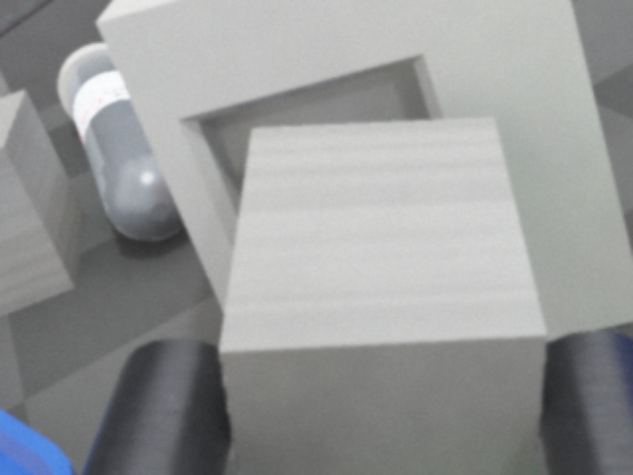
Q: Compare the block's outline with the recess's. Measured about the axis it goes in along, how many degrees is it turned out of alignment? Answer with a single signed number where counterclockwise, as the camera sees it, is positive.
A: -15.0 degrees

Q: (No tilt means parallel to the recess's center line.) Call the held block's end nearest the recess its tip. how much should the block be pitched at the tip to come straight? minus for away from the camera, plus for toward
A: -7.0°

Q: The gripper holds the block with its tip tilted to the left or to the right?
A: The tip is tilted to the left.

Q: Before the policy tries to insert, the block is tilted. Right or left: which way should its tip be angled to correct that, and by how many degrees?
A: Right, 3.2 degrees

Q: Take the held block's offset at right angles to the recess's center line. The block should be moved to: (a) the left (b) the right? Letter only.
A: a

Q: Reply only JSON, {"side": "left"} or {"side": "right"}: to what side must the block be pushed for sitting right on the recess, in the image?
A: {"side": "left"}

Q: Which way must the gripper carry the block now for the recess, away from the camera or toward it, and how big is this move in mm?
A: Away from the camera, 2 mm.
